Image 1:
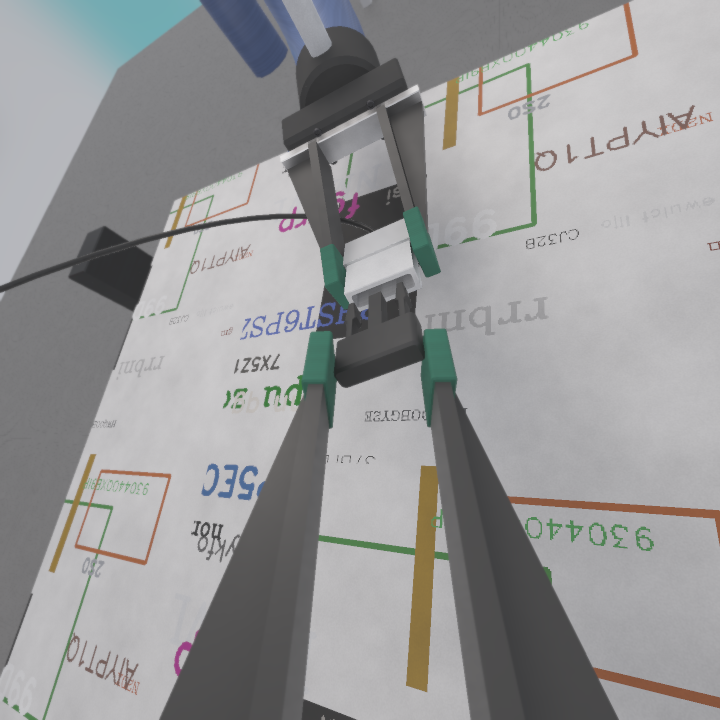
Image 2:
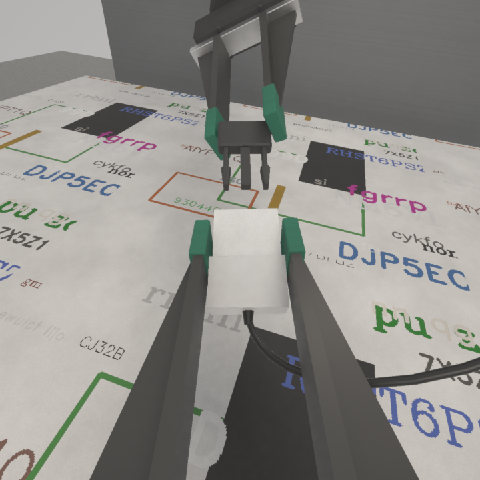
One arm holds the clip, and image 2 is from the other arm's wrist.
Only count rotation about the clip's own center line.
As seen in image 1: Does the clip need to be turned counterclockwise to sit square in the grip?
no
